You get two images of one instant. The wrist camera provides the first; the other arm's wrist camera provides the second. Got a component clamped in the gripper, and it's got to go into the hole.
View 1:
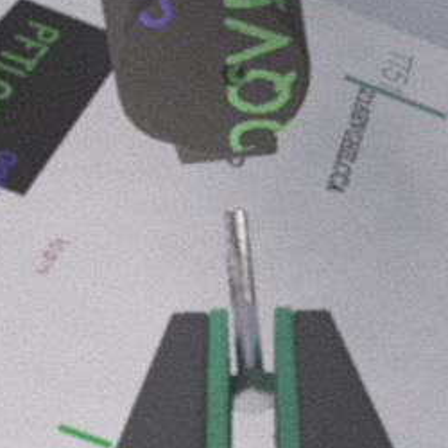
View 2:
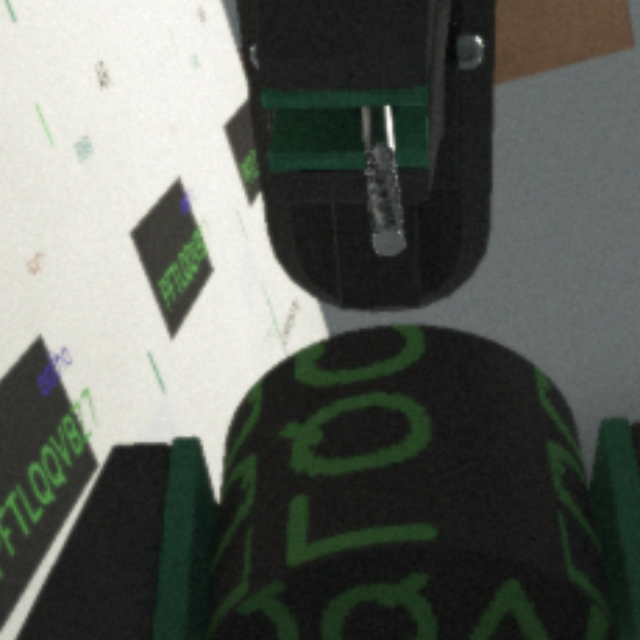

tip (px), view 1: (234, 215)
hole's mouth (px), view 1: (233, 75)
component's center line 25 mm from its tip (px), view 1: (253, 396)
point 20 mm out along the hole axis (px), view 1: (239, 175)
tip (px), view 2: (388, 243)
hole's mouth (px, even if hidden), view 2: (413, 433)
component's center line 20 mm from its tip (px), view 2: (376, 121)
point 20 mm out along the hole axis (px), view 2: (404, 272)
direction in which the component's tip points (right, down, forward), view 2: [0.09, 0.76, -0.64]
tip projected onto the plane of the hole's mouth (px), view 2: (397, 442)
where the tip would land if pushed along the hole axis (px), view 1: (227, 83)

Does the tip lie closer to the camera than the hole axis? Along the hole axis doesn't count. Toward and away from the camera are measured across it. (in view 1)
no

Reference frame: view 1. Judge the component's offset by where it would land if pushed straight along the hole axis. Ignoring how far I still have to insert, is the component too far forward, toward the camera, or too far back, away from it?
It's too far back.

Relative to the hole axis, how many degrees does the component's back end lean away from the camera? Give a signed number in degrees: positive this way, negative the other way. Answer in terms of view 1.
2

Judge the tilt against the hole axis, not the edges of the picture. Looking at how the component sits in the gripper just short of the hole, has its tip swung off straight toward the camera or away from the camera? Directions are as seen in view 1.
Its tip has swung 2° toward the camera.

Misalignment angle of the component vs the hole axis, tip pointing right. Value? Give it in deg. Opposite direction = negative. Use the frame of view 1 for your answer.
-2

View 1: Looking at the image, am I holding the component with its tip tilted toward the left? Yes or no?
Yes

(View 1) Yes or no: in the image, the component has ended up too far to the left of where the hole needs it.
Yes

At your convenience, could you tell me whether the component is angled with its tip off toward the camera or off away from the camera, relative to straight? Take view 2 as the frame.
Away

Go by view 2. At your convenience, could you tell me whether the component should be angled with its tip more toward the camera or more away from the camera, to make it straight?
Toward

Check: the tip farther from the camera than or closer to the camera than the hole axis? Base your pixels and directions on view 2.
farther

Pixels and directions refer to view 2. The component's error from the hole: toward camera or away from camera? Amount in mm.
Away from camera, 0.8 mm.
